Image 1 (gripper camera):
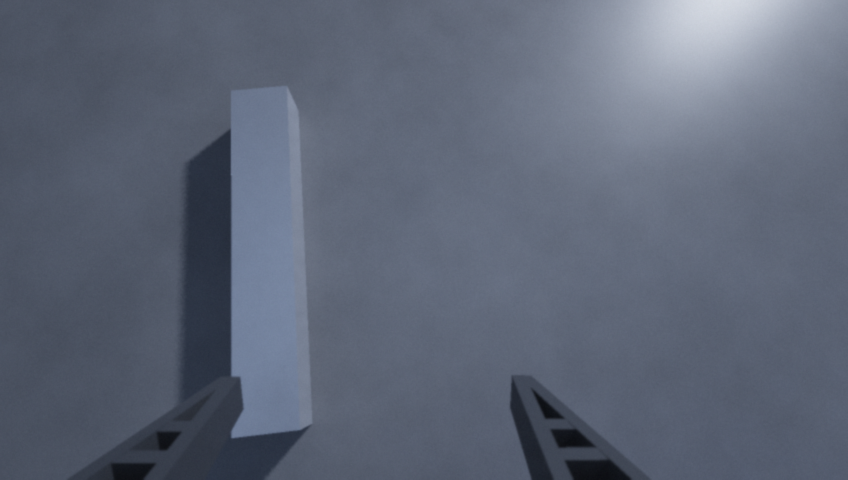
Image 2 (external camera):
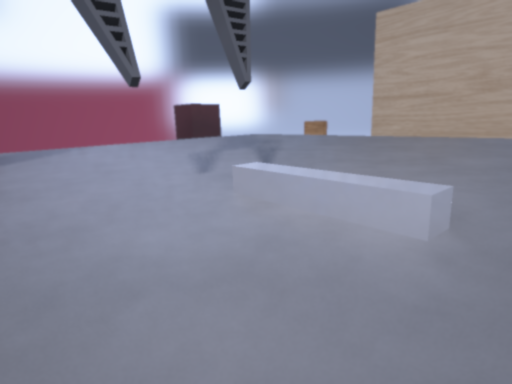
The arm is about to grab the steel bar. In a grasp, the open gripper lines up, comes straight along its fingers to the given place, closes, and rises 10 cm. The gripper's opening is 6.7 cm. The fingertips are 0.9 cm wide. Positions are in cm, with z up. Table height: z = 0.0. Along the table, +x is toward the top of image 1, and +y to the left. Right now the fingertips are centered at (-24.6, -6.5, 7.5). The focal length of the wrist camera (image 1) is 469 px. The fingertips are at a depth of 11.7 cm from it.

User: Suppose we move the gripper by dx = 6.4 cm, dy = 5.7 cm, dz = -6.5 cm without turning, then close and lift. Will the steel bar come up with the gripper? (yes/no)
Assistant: yes
